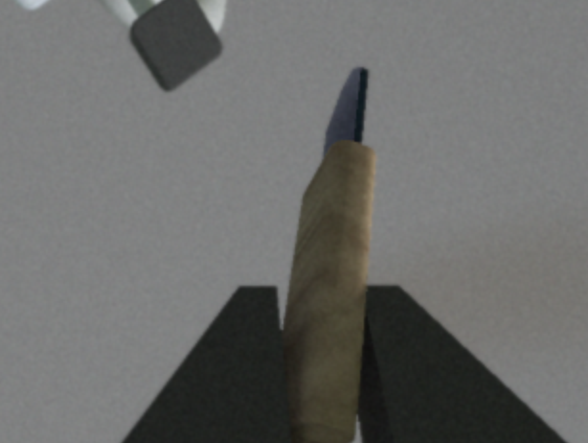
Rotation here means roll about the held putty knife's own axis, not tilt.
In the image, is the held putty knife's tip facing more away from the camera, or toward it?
Away
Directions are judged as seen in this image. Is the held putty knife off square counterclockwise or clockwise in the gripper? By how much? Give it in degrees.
Clockwise, 15 deg
